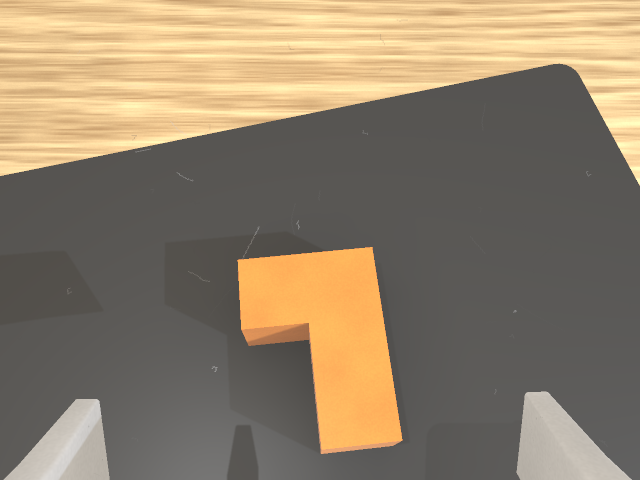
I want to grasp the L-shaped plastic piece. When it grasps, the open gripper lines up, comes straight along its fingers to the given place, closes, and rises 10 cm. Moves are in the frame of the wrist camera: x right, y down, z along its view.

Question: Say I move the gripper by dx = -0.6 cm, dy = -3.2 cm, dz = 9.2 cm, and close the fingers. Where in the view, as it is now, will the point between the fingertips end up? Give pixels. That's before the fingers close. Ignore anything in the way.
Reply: [300, 270]

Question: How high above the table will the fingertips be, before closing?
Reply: 3.6 cm

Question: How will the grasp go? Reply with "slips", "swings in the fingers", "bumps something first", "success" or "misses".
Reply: misses

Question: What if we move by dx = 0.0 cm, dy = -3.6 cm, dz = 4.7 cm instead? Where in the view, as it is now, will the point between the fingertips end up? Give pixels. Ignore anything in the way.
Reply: [315, 266]
